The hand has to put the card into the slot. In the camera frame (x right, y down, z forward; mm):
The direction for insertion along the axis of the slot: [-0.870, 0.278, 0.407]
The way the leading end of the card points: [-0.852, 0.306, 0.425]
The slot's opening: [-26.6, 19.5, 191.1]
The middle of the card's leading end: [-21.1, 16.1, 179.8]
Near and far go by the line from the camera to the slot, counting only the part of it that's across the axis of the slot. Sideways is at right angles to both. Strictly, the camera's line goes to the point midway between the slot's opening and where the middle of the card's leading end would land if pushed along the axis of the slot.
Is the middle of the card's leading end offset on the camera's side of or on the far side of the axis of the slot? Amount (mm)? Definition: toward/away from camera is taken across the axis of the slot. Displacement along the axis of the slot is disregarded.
camera's side, 7.8 mm
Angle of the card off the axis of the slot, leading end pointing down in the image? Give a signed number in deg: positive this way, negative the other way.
+2
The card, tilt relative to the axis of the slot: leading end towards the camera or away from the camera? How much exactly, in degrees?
away, 1°
